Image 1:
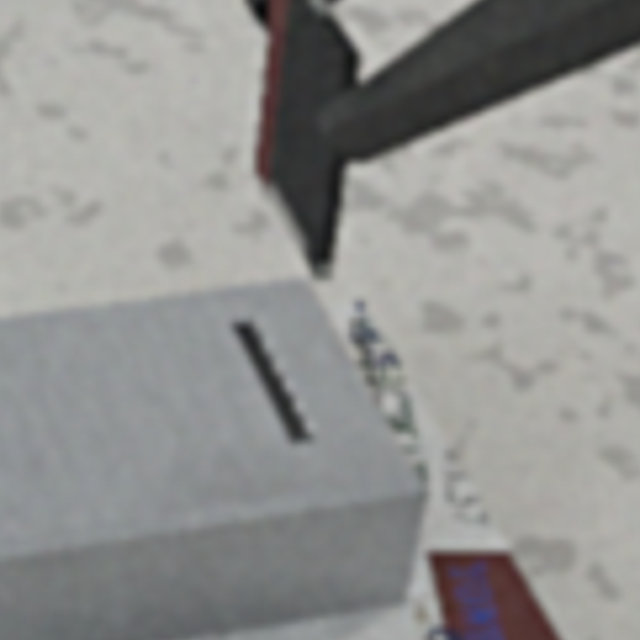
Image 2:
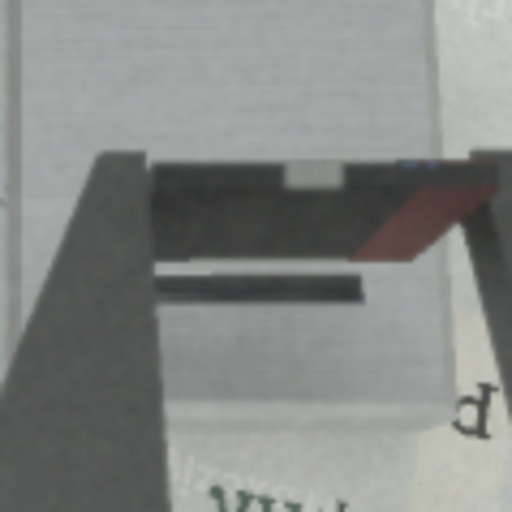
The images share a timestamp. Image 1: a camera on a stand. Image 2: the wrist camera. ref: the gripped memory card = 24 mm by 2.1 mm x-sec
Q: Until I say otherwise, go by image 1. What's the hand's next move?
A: It's lined up and straight, so guide it straight in.
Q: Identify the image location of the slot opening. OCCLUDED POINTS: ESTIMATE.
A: (271, 379)
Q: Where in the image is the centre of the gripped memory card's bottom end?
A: (291, 224)
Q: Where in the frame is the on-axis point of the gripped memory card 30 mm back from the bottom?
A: (316, 15)
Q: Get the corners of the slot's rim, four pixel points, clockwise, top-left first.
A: (231, 322), (252, 319), (315, 439), (292, 442)
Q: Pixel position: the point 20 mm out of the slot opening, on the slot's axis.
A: (286, 256)
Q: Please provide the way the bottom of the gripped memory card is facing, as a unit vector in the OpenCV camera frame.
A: [-0.02, 0.78, 0.62]
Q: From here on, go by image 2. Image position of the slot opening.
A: (237, 288)
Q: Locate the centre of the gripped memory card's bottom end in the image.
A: (270, 251)
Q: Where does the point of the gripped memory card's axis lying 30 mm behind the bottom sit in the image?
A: (321, 180)
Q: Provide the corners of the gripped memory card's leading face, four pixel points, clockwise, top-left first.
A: (132, 239), (409, 238), (411, 262), (132, 263)
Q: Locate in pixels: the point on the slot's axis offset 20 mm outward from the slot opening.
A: (260, 257)
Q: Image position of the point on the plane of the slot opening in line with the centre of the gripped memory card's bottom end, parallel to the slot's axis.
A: (241, 291)
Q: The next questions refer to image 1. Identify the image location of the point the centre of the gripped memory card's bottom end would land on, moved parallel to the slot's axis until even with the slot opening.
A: (272, 377)
